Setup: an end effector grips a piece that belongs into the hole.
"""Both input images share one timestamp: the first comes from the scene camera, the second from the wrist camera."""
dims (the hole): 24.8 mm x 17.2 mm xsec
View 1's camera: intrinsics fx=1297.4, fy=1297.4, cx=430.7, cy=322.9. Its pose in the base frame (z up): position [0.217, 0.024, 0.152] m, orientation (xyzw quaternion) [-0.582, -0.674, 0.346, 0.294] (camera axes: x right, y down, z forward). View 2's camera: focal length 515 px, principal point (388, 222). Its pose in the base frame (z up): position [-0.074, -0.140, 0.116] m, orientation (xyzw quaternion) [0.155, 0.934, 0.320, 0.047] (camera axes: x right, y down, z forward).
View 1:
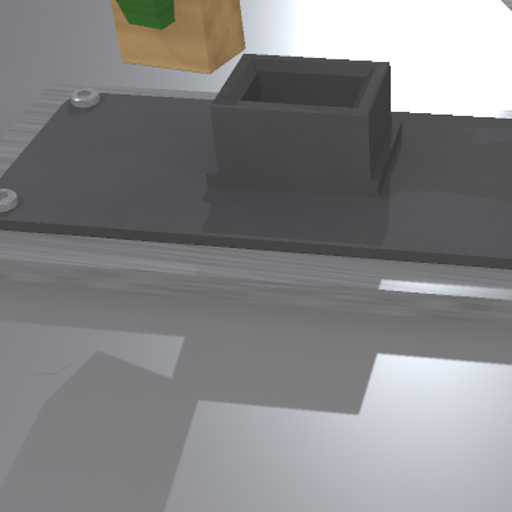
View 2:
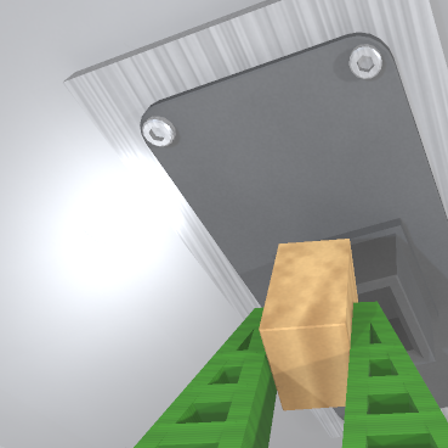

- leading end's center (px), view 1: (184, 56)
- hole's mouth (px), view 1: (302, 82)
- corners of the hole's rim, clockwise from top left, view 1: (257, 62), (365, 68), (350, 103), (237, 96)
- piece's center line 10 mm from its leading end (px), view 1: (177, 11)
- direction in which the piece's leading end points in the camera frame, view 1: [0.04, 0.83, 0.55]
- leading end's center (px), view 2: (321, 281)
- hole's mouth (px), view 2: (368, 333)
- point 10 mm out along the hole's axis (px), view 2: (367, 365)
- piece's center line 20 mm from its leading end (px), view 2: (314, 350)
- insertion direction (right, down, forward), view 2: [-0.01, -0.61, 0.79]
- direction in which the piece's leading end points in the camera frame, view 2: [-0.03, -0.57, 0.82]
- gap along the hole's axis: 5.2 mm
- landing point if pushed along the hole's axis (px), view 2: (324, 265)
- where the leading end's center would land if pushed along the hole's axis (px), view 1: (187, 78)
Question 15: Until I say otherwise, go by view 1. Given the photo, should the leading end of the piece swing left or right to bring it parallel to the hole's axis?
left
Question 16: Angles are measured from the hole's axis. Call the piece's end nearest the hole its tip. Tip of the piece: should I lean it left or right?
Left.
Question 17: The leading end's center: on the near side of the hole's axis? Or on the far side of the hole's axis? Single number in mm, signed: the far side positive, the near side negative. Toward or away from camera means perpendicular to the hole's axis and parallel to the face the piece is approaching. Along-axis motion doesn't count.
6.4
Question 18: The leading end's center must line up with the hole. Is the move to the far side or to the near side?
near side
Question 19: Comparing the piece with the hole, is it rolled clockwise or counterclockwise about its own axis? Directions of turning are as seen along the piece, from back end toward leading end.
clockwise
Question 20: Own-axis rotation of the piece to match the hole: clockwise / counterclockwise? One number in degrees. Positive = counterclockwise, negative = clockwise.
15
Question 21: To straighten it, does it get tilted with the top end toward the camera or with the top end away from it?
Top toward
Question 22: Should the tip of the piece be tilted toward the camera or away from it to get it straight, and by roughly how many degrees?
Away from the camera, 3°
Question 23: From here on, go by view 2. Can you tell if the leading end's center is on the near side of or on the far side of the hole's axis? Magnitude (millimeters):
near side, 22.9 mm
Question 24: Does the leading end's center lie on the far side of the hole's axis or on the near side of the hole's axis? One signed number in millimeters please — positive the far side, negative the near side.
-22.9
